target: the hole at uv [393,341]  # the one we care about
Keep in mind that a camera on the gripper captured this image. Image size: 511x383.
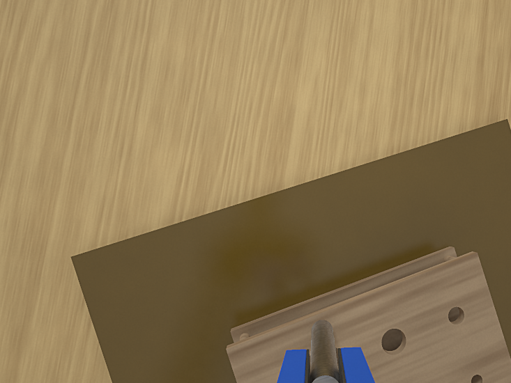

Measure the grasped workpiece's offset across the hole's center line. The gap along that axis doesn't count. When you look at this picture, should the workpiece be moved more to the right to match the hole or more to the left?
right

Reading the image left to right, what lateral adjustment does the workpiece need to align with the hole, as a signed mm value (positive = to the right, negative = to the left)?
+33.6 mm

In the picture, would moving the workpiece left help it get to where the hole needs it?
No

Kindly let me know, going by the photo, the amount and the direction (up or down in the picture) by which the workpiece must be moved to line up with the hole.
Down, 7.3 mm

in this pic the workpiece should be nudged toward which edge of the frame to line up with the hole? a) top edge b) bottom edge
b

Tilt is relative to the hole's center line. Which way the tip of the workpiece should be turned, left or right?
It should be turned to the left.
